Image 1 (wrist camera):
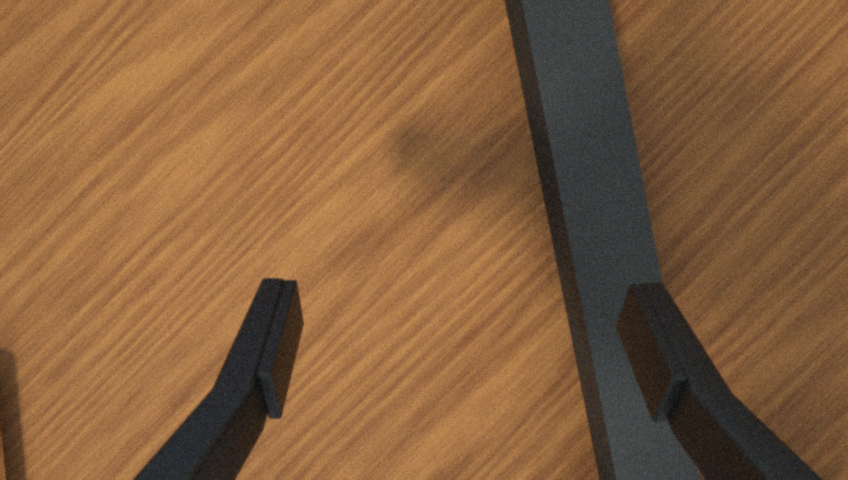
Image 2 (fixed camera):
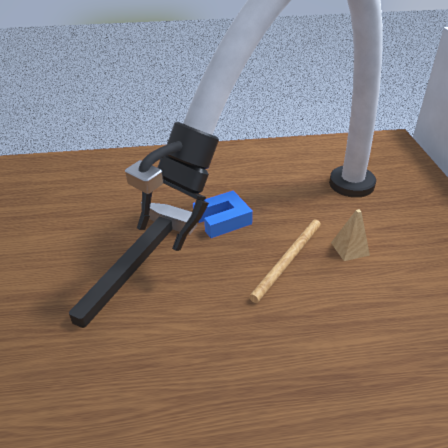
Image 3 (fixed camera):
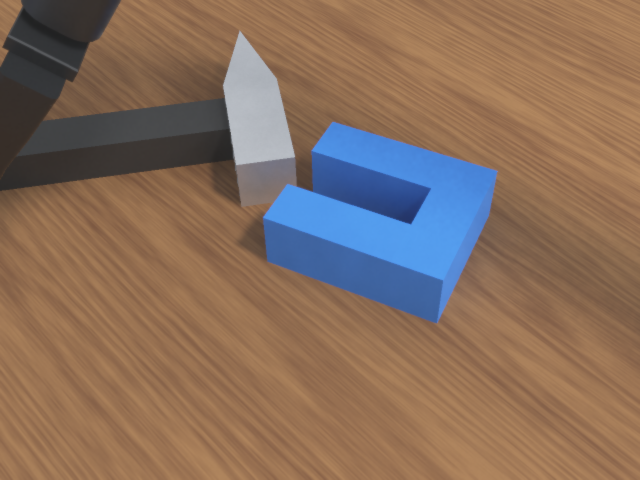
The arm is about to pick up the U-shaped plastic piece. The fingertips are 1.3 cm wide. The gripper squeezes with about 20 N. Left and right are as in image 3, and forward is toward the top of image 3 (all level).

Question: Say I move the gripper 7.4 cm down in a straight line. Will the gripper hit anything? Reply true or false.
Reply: true
